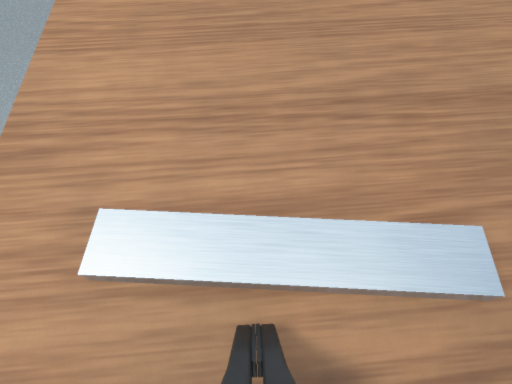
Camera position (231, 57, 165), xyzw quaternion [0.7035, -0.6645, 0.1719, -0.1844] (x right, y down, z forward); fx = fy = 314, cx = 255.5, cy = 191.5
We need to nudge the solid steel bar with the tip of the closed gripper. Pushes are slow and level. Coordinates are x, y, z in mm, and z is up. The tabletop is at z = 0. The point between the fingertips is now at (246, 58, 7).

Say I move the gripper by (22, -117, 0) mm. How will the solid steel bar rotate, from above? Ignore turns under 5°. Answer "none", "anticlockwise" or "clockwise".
none

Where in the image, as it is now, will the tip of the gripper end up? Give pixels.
(499, 296)

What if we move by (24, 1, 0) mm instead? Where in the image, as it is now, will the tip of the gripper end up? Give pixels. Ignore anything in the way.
(257, 278)
